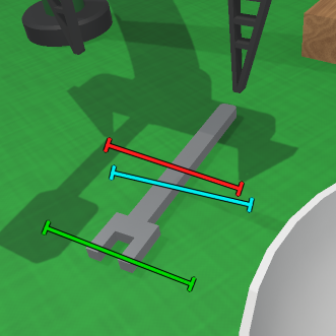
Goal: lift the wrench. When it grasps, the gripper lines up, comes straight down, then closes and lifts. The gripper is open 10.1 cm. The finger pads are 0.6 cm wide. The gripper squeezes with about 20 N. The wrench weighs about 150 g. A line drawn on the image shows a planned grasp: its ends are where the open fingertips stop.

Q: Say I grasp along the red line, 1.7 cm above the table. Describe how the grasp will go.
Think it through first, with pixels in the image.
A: Open fingertips: [107, 144] and [239, 188]
Way in: clear.
Between the pads: nothing. They close 0.9 cm short of it.
Answer: The fingers miss it, and close on air.
